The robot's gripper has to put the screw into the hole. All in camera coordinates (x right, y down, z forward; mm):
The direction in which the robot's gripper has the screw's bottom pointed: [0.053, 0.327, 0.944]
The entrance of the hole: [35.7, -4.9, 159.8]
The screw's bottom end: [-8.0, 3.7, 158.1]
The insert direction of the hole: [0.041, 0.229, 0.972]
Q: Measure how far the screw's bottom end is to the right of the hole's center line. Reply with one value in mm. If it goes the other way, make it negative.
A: -44
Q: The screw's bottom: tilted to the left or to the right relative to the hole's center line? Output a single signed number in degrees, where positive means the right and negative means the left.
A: +1
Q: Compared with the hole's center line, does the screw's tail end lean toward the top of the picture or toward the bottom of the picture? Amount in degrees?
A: Up, 6°
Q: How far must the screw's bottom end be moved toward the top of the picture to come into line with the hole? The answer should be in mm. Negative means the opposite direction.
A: +9
